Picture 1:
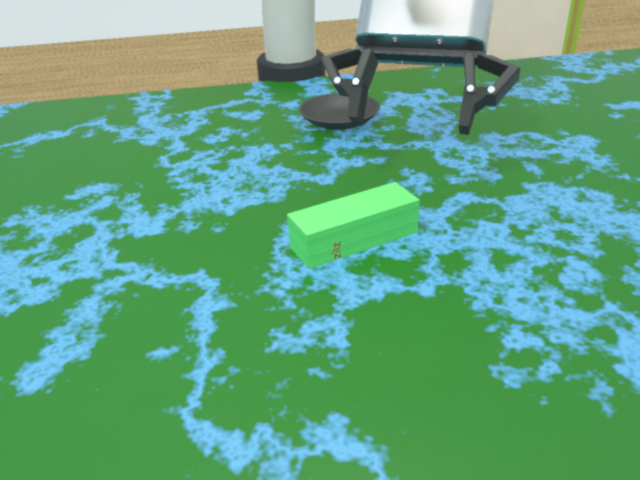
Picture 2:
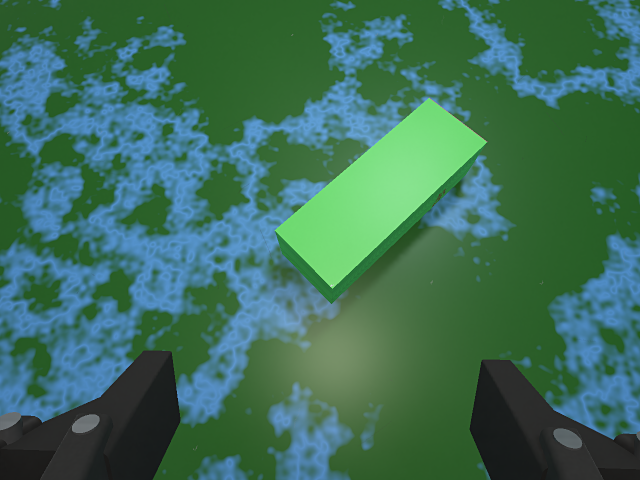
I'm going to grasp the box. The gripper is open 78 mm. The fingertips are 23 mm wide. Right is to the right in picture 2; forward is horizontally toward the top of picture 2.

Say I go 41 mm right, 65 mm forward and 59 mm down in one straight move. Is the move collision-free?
No.
